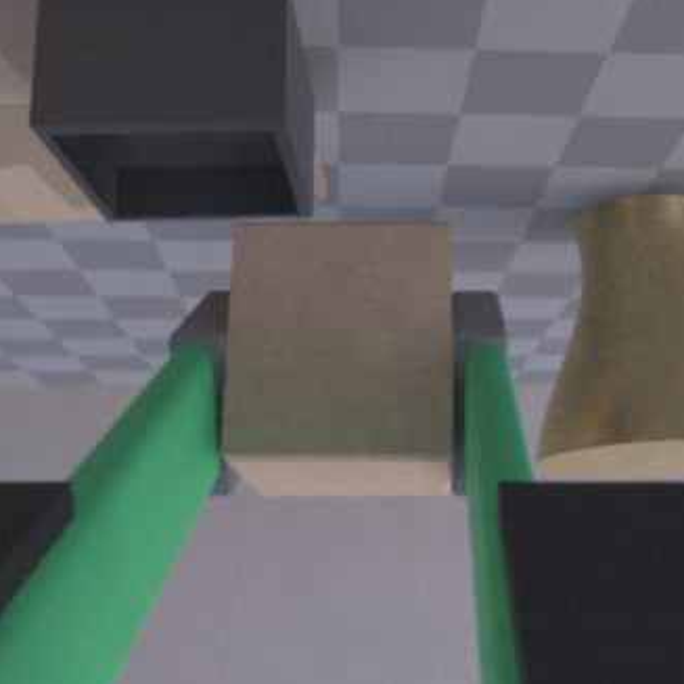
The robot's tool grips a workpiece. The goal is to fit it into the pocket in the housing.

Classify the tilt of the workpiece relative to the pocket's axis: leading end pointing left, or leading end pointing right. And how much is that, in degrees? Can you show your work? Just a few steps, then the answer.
Leading end at (351, 260)
20 mm back along its center line: (347, 405)
If it were straight, that would be at (352, 406)
The difference has a component of 4.6 px left
At about 7.76 px/mm, that's 4.6 / 7.76 = 0.6 mm
Its back end leans asin(0.6 / 20) = 2° that way, so its leading end points right
So: Right, 2 degrees

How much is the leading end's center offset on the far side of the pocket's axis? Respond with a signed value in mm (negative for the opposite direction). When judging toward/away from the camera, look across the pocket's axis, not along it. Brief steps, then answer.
Leading end at (351, 260), pocket at (186, 178)
Gap along the axis ≈ 12.5 mm
Pushed straight in, it lands at (350, 174)
Its miss has a component of 11.4 px toward the camera
Scale that way ≈ 3.01 px/mm
Offset = 11.4 / 3.01 = 3.8 mm
So: -3.8

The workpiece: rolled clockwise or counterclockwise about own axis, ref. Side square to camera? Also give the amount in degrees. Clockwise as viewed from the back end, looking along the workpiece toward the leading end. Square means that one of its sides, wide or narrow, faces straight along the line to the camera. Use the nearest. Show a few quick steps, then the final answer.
Across its leading end, its midline runs from (257, 260) to (445, 260)
Square to the camera, that would run from (256, 257) to (445, 263)
So it's rolled about 5° counterclockwise
So: Counterclockwise, 5 degrees

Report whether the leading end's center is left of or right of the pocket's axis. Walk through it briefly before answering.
Leading end at (351, 260), pocket at (186, 178)
Gap along the axis ≈ 12.5 mm
Pushed straight in, it lands at (350, 174)
Its miss has a component of 164.5 px right
Scale that way ≈ 7.4 px/mm
Offset = 164.5 / 7.4 = 22.2 mm
So: Right

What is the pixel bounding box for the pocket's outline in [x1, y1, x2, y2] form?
[49, 130, 300, 218]

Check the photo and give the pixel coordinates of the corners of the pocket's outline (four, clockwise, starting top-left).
(49, 135), (272, 130), (300, 214), (114, 218)

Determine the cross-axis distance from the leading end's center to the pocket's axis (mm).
22.5 mm
